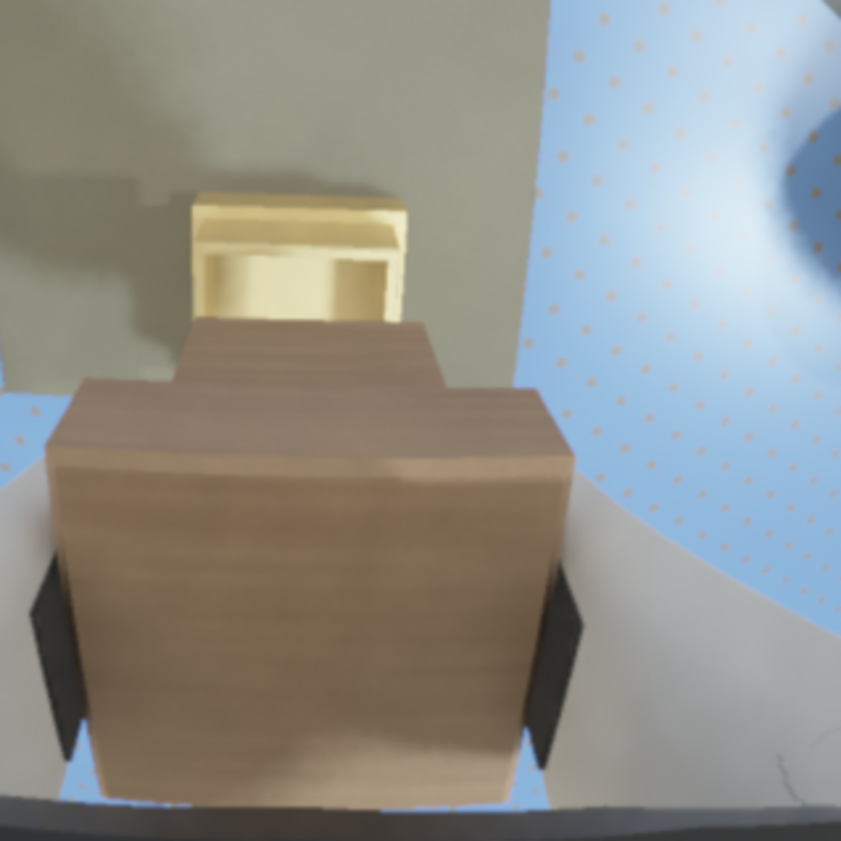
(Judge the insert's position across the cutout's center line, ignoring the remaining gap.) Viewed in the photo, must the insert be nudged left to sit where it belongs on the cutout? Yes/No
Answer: Yes
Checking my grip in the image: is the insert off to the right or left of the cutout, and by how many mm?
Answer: Right, 2 mm
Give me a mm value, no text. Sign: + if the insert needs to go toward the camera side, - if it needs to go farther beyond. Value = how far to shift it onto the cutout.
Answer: -1
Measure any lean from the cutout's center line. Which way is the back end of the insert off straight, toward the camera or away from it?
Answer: Toward the camera, by 3°.
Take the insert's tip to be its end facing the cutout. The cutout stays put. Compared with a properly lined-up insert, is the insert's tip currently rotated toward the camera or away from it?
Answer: The tip is rotated 3° away from the camera.
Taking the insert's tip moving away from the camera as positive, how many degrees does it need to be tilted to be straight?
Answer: -3°
